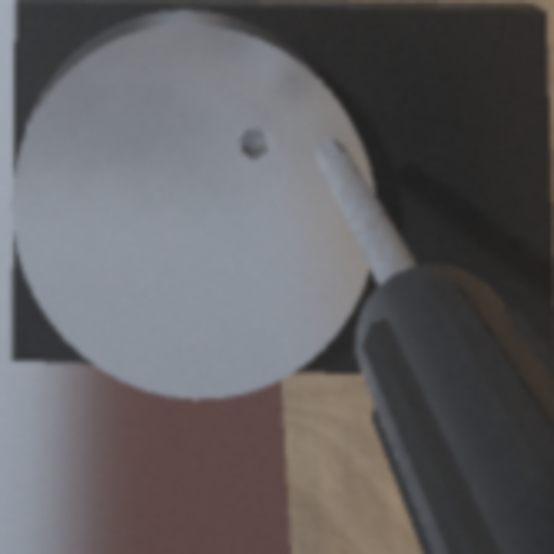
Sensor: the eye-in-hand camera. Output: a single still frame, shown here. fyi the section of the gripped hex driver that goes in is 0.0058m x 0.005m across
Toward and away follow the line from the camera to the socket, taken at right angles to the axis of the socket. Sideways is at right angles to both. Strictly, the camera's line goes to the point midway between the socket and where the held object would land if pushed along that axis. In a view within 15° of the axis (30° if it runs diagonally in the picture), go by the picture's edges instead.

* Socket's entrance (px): (255, 144)
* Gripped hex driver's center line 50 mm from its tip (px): (391, 263)
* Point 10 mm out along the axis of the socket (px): (260, 160)
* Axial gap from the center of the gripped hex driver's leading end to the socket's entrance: 25.3 mm
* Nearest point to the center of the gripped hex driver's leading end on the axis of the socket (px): (269, 186)
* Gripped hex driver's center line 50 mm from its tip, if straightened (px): (391, 263)
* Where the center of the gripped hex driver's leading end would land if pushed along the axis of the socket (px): (309, 114)
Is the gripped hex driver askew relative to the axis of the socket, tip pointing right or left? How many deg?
0°
